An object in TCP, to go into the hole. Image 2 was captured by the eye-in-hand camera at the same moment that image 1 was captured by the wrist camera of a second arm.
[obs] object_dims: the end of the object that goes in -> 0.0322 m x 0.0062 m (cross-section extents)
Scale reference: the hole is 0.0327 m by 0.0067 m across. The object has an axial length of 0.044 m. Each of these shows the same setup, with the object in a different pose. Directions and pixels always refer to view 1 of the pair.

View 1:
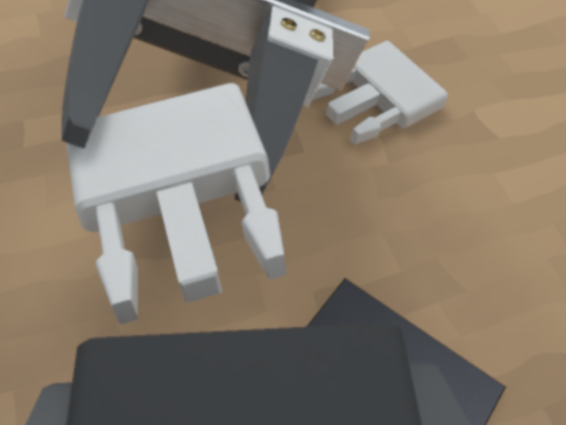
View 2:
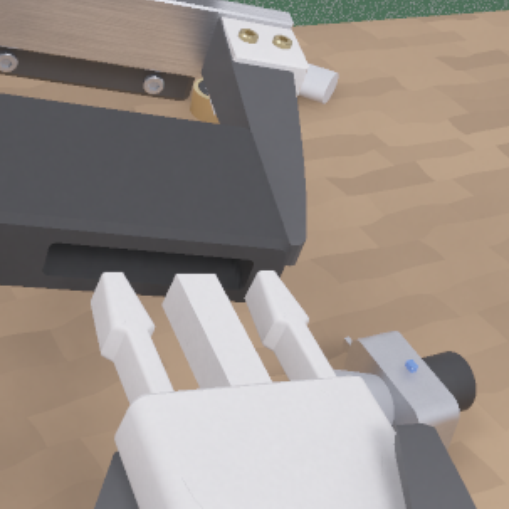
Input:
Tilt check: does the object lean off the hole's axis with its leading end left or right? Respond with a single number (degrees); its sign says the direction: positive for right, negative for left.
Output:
+13
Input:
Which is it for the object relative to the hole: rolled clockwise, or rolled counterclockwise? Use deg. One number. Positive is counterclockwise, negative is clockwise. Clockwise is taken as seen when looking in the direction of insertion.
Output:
-6
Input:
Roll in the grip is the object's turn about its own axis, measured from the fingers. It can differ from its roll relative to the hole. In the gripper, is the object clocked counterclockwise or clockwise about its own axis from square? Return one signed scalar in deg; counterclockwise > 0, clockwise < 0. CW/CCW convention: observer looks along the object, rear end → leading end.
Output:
-28

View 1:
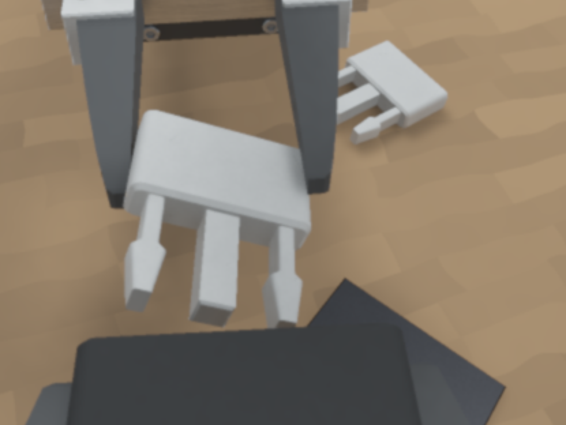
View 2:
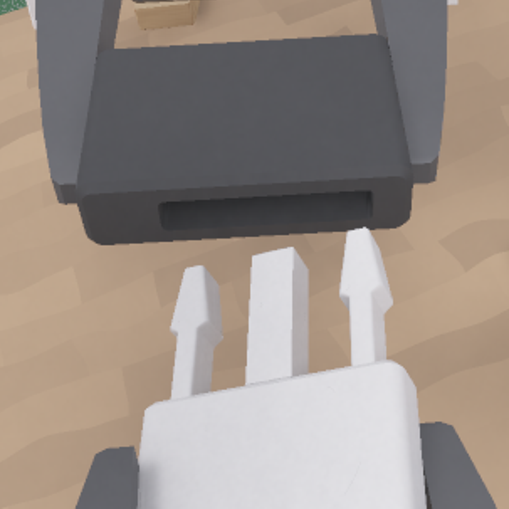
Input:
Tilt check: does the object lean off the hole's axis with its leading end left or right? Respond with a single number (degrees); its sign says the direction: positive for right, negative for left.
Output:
-4
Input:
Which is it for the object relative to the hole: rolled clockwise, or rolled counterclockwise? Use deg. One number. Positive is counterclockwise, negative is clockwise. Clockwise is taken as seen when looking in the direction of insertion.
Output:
+20
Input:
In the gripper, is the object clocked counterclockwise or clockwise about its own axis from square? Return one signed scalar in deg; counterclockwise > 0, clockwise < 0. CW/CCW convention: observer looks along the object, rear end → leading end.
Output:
+21

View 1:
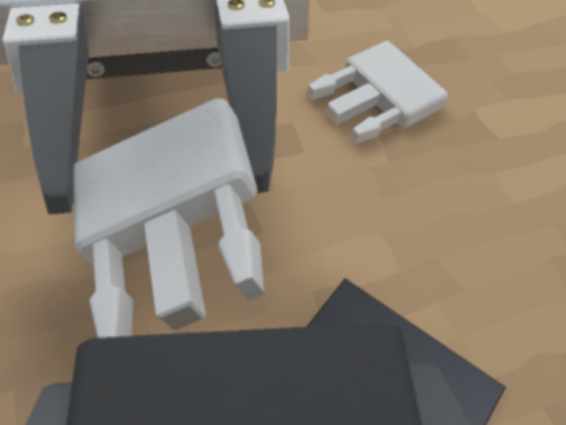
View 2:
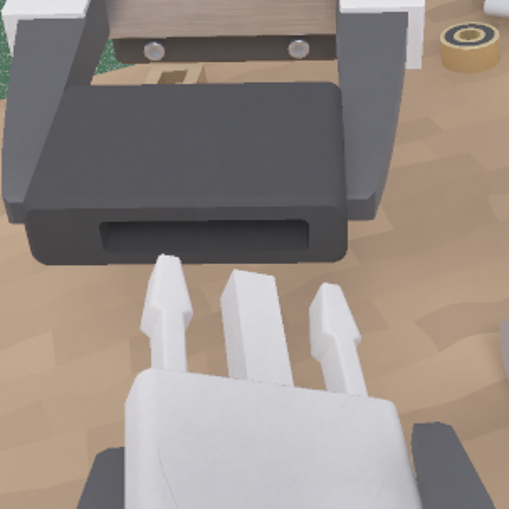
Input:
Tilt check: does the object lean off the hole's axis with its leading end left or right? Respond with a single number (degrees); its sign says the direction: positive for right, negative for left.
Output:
+9
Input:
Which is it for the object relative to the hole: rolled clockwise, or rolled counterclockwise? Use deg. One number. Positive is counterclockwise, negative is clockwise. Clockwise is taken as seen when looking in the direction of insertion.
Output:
-23
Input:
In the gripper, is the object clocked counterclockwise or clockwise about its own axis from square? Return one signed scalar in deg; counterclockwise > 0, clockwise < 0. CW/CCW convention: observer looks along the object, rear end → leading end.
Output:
-23

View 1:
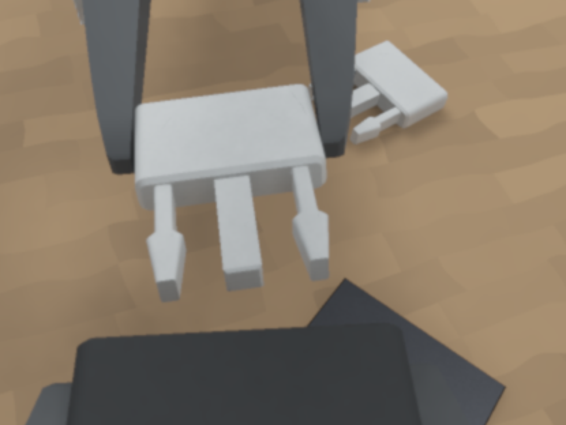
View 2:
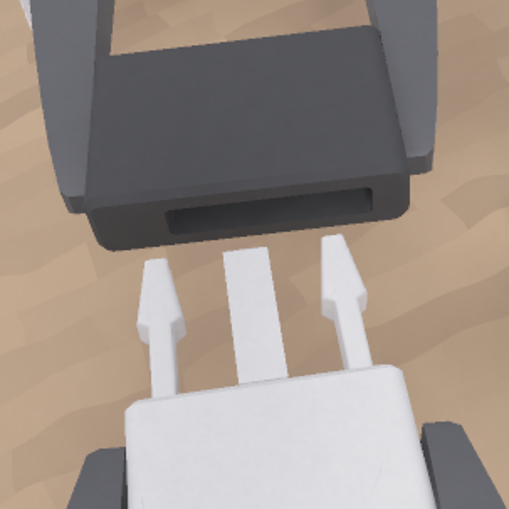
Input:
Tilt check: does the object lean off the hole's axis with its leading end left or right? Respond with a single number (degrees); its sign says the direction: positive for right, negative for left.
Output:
+4
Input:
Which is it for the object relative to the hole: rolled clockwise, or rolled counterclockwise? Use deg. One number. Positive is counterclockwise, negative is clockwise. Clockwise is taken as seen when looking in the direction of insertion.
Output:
-4
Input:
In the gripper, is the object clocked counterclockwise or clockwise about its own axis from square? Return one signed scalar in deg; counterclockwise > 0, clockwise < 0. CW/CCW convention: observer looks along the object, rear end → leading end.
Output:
0

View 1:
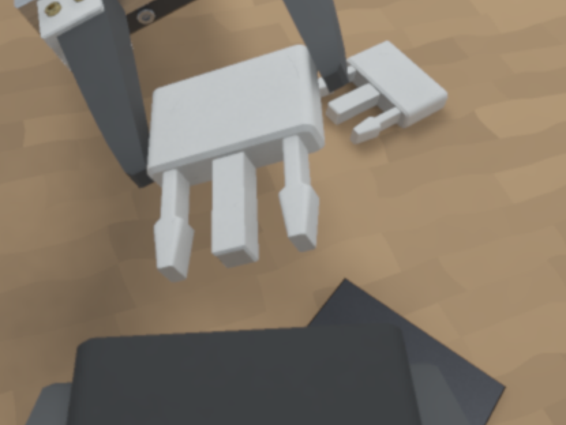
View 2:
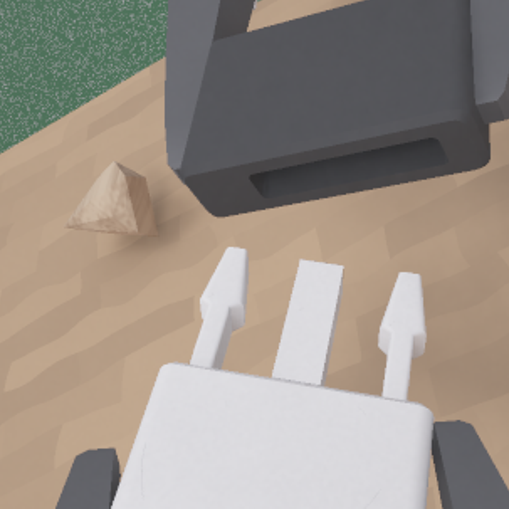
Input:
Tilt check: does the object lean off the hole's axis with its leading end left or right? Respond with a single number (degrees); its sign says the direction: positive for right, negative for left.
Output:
-1
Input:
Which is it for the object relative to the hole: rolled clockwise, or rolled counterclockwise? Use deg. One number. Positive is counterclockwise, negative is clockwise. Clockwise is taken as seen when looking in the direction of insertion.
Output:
-23
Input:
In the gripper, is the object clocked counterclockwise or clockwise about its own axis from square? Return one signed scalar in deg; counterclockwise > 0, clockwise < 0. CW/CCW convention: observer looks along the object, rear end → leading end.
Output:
-1

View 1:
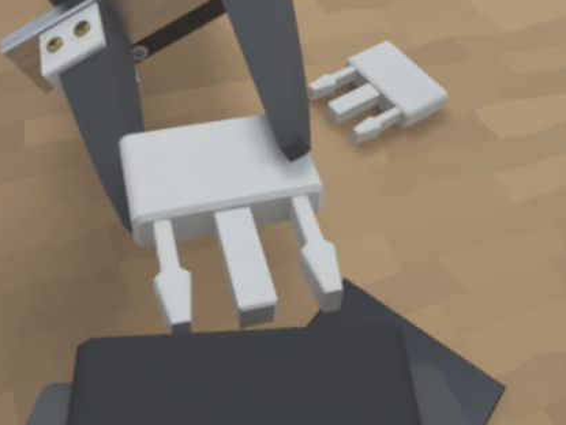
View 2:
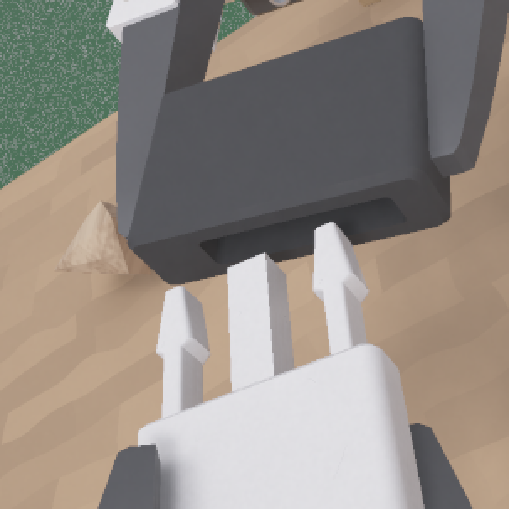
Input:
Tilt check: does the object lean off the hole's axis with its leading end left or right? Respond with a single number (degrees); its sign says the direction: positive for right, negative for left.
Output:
+11
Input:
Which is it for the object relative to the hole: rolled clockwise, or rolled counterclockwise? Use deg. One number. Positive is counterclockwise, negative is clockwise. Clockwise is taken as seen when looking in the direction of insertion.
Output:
+1
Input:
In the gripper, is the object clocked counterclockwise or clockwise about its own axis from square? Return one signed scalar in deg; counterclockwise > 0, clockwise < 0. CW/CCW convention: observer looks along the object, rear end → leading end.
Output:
+28
